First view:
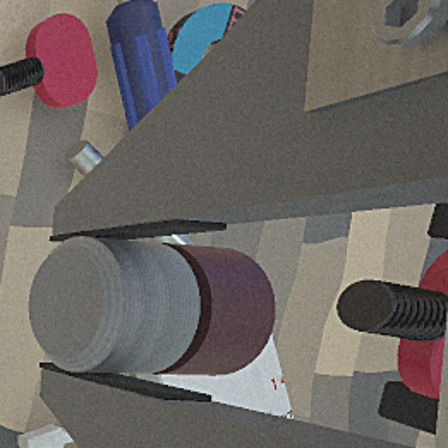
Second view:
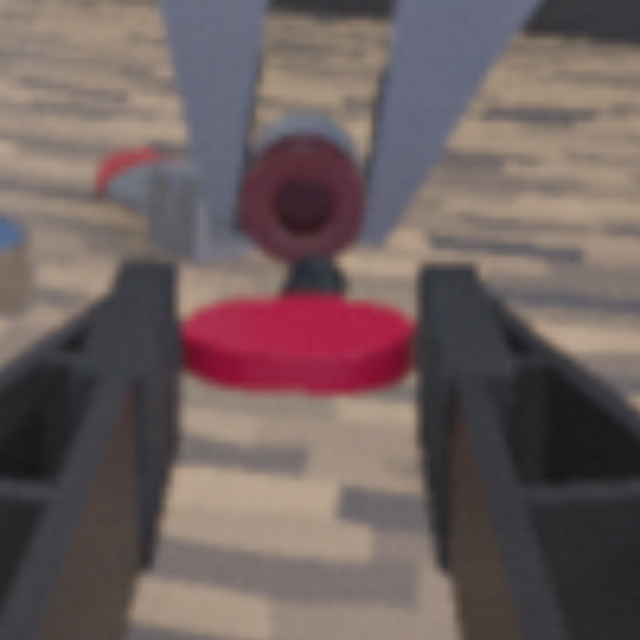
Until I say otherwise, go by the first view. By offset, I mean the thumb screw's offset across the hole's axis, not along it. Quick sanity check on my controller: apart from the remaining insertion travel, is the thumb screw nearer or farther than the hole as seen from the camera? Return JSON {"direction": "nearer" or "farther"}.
{"direction": "farther"}
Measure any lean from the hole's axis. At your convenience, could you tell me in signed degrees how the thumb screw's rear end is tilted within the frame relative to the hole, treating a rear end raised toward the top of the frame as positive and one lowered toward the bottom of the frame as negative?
-5°
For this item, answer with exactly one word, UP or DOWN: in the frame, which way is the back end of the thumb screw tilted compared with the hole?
DOWN
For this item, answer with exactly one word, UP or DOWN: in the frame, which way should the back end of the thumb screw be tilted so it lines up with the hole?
UP
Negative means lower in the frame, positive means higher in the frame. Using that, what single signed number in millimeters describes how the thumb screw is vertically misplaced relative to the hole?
+2.1 mm
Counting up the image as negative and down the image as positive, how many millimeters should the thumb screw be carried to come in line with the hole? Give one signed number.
+2.1 mm
